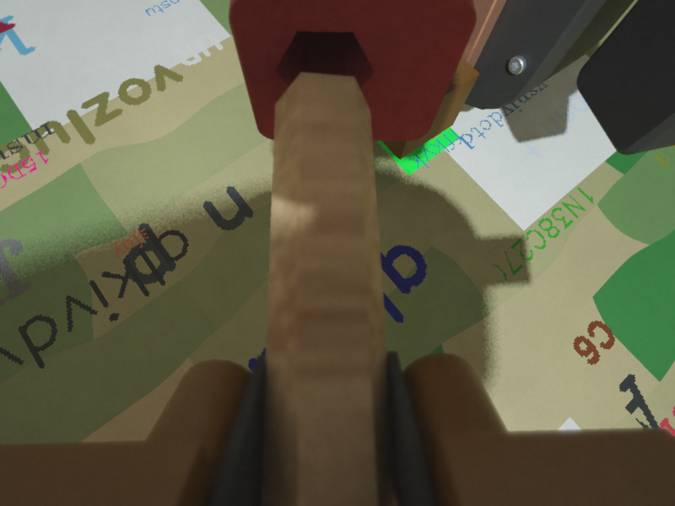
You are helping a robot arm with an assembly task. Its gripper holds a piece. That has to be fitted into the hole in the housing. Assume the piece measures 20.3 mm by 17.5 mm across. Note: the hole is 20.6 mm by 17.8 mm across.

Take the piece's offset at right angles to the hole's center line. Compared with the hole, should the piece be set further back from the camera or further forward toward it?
Further forward

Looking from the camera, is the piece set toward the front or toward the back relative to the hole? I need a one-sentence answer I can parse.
It is set toward the back.

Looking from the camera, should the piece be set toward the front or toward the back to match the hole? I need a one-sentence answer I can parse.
It should be set toward the front.

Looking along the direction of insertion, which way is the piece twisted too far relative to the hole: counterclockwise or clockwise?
clockwise

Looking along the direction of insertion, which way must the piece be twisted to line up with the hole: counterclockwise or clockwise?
counterclockwise

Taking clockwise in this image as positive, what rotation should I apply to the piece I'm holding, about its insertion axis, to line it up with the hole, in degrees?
-5°
